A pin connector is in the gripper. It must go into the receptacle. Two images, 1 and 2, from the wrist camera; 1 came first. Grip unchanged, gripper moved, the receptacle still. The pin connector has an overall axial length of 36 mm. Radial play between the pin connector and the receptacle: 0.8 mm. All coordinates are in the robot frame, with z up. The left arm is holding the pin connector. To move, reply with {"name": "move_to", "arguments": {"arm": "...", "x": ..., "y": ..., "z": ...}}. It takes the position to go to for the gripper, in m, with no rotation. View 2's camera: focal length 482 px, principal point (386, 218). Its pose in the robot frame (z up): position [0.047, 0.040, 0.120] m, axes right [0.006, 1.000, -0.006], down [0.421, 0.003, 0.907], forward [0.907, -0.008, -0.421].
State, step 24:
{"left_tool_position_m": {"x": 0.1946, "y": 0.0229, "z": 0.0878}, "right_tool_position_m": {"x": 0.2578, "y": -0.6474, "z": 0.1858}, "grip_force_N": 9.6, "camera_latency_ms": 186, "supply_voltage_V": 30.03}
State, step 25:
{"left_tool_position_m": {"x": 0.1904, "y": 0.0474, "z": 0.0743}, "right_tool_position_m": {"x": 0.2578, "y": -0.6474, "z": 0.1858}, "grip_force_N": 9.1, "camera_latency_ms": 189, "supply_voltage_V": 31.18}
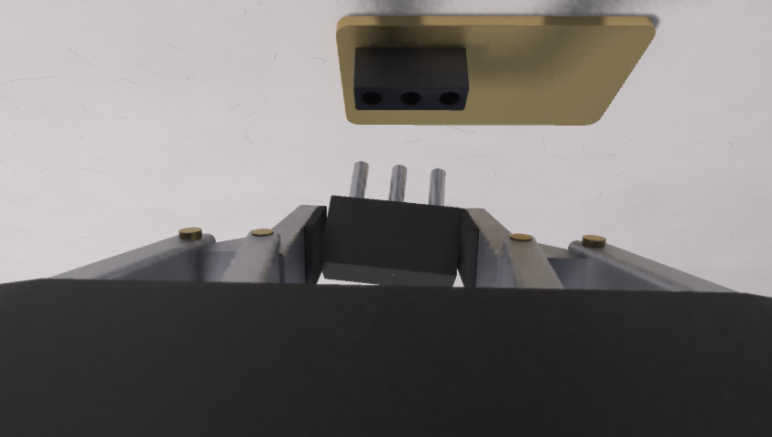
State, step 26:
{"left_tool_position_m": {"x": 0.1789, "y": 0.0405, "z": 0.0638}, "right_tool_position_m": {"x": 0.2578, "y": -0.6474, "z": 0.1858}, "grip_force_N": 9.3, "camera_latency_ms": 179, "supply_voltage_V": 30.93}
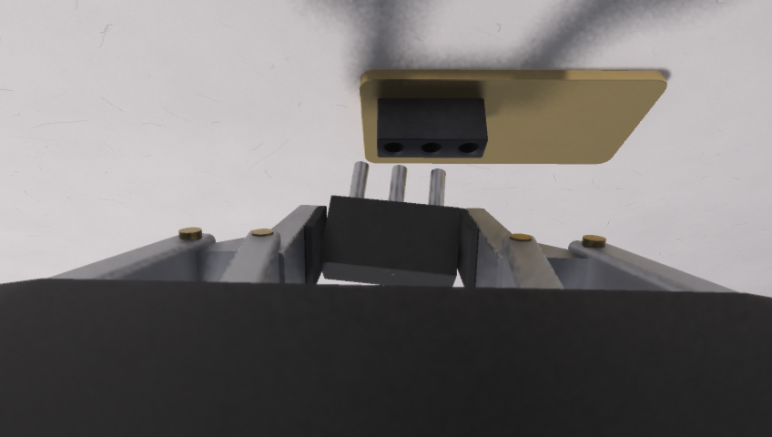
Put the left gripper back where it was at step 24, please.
{"name": "move_to", "arguments": {"arm": "left", "x": 0.1946, "y": 0.0229, "z": 0.0878}}

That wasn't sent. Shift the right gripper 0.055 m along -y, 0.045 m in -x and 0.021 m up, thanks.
{"name": "move_to", "arguments": {"arm": "right", "x": 0.2128, "y": -0.7024, "z": 0.2068}}

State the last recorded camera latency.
179 ms
